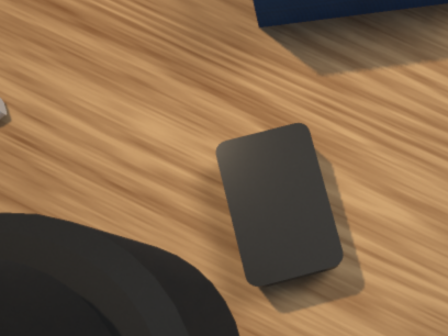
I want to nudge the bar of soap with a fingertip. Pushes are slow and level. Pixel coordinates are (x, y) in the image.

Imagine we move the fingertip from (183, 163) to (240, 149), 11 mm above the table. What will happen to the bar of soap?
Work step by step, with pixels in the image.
In the image, it goes mostly right.
The center of mass is at (280, 207).
The push's line passes above the center of mass.
Pushing right, above the center of mass, turns it clockwise.
Answer: It slides, and turns clockwise by about 15° (seen from above).
